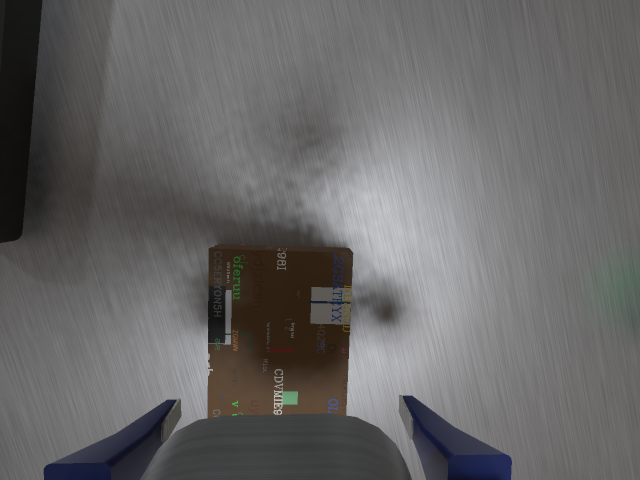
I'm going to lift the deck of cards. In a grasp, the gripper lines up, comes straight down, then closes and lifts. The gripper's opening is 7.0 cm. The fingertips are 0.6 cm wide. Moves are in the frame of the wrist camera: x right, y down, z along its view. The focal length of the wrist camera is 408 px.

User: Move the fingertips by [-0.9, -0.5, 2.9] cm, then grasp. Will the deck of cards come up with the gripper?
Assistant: No
